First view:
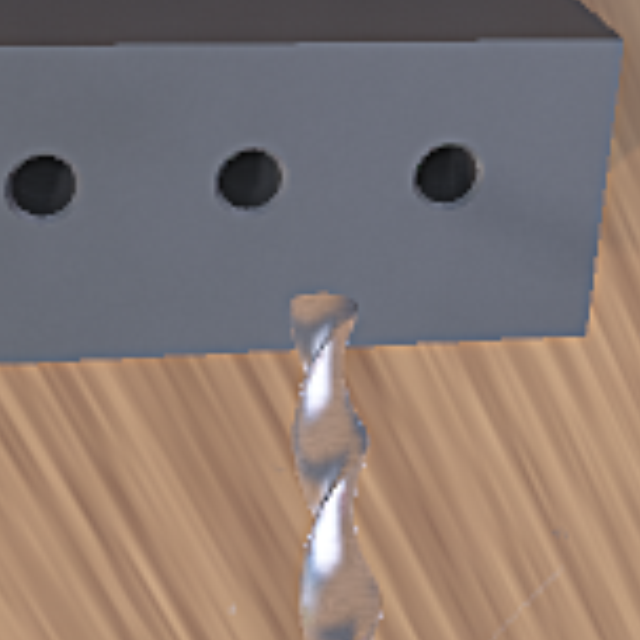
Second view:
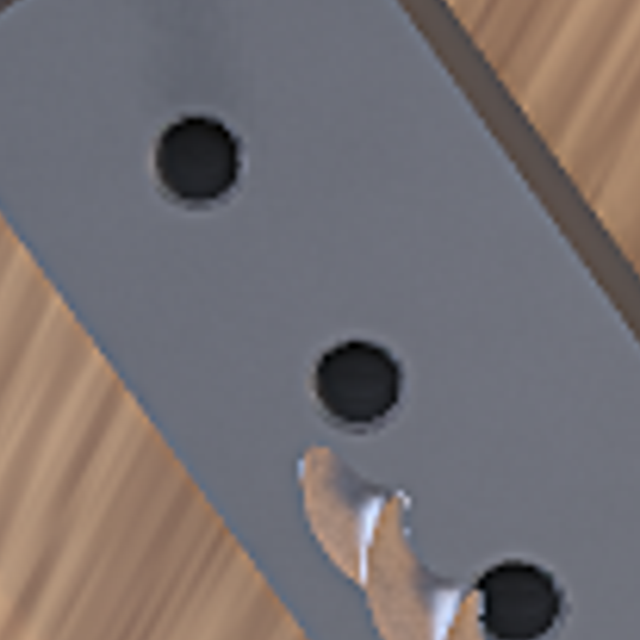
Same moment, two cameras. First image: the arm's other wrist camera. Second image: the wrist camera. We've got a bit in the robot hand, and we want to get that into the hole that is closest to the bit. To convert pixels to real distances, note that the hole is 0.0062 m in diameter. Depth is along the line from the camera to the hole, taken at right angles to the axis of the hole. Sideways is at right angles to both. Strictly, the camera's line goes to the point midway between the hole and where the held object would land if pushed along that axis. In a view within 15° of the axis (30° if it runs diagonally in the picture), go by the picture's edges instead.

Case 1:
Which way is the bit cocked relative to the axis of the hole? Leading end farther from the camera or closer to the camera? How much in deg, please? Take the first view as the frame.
closer, 9°
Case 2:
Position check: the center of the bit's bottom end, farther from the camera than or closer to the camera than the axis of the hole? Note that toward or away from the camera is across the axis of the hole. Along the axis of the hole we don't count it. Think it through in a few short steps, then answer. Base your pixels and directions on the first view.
The first view: leading end at (323, 305), hole at (251, 182)
The second view: leading end at (335, 481), hole at (357, 385)
Let g be the gap along the axis, d the offset away from the first view's camera, and s the offset to the right in the first view
s ≈ 0.8 mm
In the first view it looks 11.9 mm out along the axis: 0.46 g + 0.89 d = 11.9
In the second view it looks 6.2 mm out along the axis: 0.33 g - 0.9 d - 0.29 s = 6.2
Solving: g = 23.2 mm, d = 1.4 mm
Final answer: farther
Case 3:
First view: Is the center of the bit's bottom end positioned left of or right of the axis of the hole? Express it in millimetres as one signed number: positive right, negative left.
0.8
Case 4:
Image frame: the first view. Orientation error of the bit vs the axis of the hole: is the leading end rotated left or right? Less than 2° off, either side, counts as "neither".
right
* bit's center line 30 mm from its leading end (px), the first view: (340, 596)
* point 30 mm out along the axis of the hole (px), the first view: (327, 335)
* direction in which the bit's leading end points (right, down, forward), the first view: [-0.02, -0.52, 0.86]
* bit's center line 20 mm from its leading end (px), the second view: (424, 606)
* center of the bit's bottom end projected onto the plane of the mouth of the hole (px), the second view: (356, 363)
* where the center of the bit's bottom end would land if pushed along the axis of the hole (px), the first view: (264, 190)
